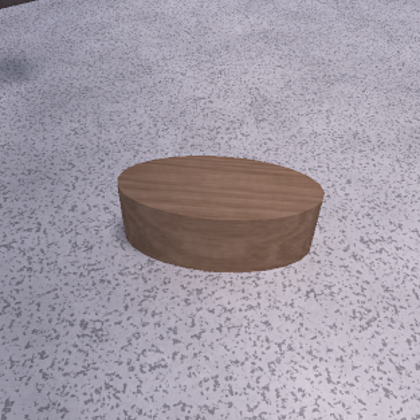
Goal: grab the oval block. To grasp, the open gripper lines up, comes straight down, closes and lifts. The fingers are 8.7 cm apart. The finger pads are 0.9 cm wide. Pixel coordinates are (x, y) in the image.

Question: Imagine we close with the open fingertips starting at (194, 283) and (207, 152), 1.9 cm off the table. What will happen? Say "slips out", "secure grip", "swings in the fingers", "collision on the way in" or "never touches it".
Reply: secure grip
